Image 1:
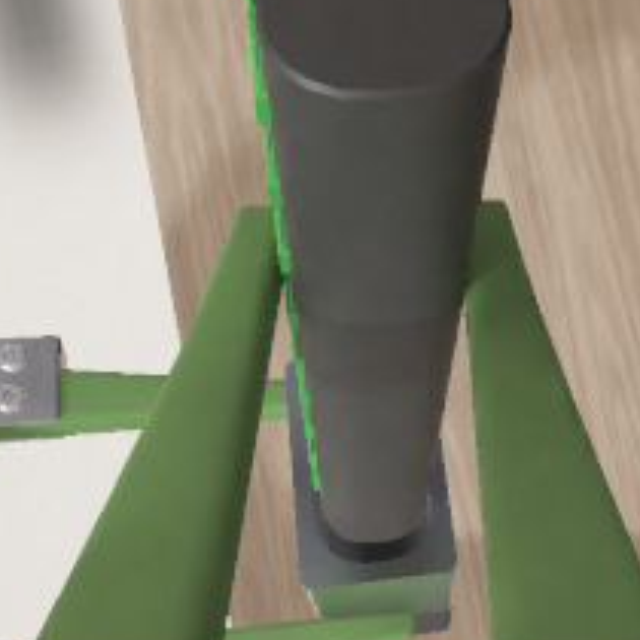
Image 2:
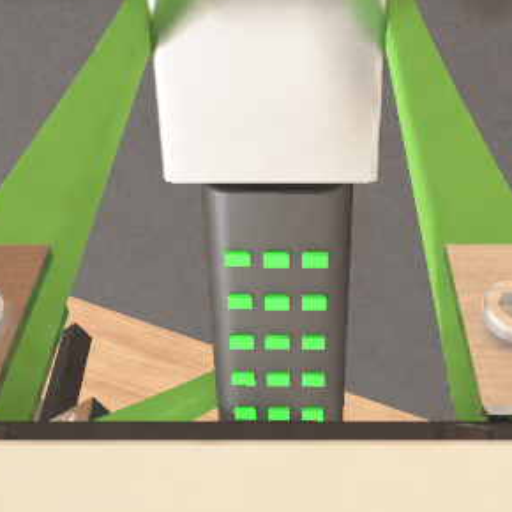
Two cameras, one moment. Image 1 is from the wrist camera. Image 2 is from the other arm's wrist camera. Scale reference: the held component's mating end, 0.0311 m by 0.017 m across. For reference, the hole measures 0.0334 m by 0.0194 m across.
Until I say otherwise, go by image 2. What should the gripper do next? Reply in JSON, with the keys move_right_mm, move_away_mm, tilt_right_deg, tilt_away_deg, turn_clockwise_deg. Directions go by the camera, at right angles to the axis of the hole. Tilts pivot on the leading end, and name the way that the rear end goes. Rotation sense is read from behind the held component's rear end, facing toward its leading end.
{"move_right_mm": -0.7, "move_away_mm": -0.5, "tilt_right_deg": 0, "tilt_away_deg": -3, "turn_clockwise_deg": 1}
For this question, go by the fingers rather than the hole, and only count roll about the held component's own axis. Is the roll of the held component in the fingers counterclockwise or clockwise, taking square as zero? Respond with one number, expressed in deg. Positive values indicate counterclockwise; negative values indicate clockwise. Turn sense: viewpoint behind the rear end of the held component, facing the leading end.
6.4
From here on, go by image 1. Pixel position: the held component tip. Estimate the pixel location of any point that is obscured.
[368, 447]
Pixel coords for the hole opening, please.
[367, 461]
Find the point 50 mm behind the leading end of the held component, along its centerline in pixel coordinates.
[369, 324]
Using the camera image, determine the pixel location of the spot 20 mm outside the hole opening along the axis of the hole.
[361, 423]
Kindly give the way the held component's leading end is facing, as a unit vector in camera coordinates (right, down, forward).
[-0.05, 0.45, 0.89]
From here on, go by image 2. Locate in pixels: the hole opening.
[273, 141]
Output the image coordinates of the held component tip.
[276, 163]
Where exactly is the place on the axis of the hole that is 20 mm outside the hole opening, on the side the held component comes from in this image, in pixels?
[274, 222]
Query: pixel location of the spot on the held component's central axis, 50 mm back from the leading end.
[279, 335]
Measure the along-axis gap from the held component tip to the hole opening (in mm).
5.5 mm
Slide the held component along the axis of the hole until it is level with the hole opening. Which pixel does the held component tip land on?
[276, 140]
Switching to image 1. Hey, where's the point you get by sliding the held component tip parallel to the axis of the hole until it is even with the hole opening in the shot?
[370, 457]
